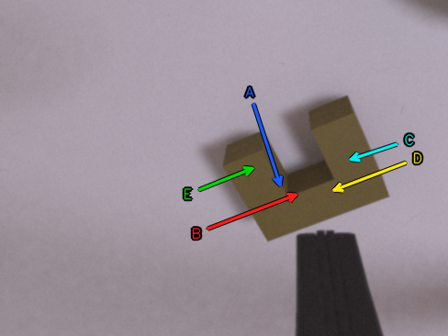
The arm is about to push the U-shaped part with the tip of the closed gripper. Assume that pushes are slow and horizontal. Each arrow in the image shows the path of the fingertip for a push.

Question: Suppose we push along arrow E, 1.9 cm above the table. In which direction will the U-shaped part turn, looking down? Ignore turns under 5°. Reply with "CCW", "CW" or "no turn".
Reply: CW
